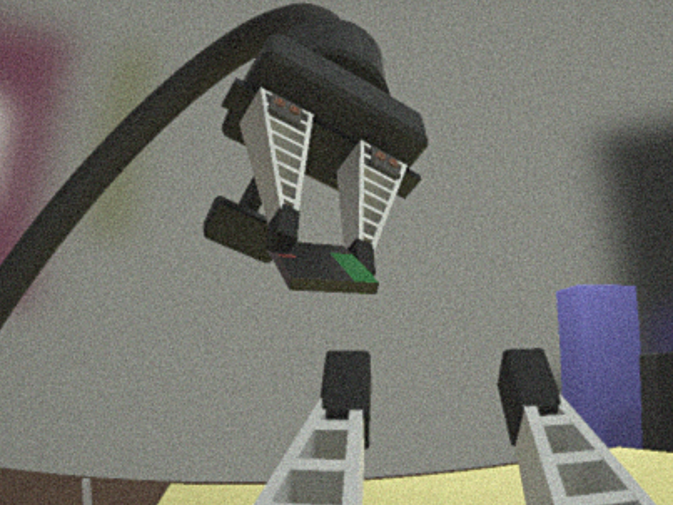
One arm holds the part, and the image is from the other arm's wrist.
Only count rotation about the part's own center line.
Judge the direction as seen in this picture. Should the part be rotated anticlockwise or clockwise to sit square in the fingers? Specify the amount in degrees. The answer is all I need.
clockwise, 18°
